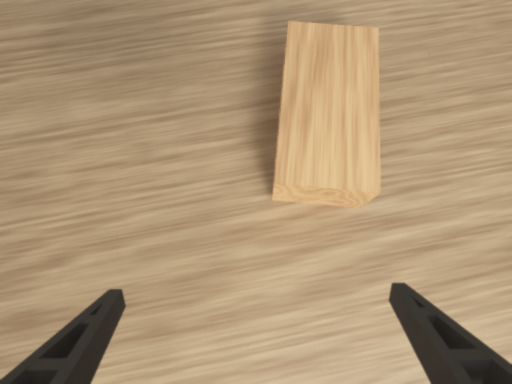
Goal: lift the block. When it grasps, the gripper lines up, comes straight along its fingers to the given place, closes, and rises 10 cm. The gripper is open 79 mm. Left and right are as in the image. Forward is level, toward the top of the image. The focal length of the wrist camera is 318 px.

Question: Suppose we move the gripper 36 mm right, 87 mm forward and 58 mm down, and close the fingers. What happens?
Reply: The fingers miss it, and close on air.
